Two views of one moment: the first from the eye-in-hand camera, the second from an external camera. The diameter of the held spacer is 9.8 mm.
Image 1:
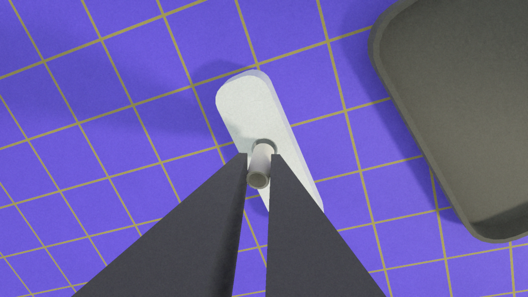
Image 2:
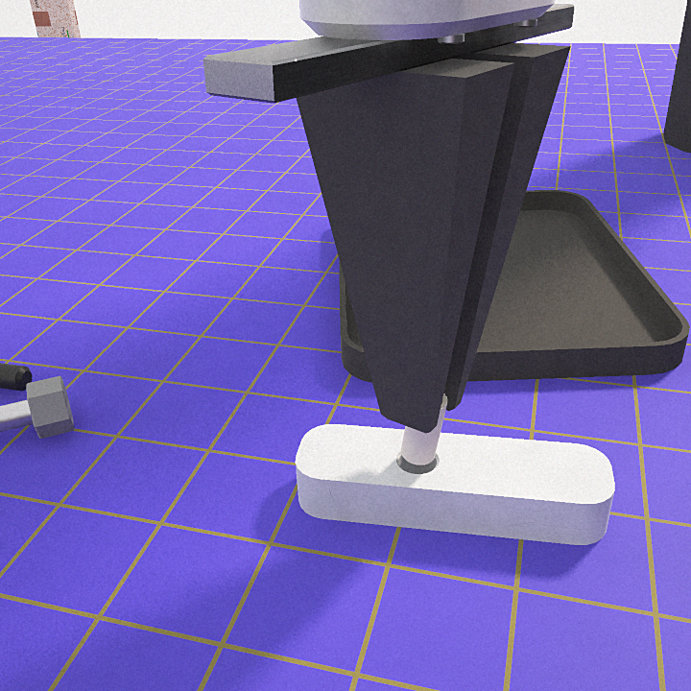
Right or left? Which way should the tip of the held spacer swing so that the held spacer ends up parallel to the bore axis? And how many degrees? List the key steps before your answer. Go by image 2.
Tip at [417, 452]
10 mm back along its center line: [423, 427]
If it were straight, that would be at [418, 424]
The difference has a component of 4.9 px right
At about 3.65 px/mm, that's 4.9 / 3.65 = 1.3 mm
Its tail end leans asin(1.3 / 10) = 7° that way, so its tip points left
Answer: Right, 7°
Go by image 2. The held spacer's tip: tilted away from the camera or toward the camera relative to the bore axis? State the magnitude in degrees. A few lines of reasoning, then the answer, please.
Tip at [417, 452]
10 mm back along its center line: [423, 427]
If it were straight, that would be at [418, 424]
The difference has a component of 2.5 px toward the camera
At about 2.22 px/mm, that's 2.5 / 2.22 = 1.1 mm
Its tail end leans asin(1.1 / 10) = 6° that way, so its tip points away from the camera
Answer: Away, 6°
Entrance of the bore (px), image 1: [264, 149]
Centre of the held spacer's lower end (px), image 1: [263, 152]
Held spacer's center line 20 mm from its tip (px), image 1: [257, 178]
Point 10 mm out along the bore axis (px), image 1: [262, 158]
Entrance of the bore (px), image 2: [417, 459]
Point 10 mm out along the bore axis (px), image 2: [418, 432]
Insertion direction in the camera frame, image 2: [0.04, 0.85, 0.52]
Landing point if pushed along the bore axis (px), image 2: [417, 459]
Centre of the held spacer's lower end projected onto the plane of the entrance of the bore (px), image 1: [264, 149]
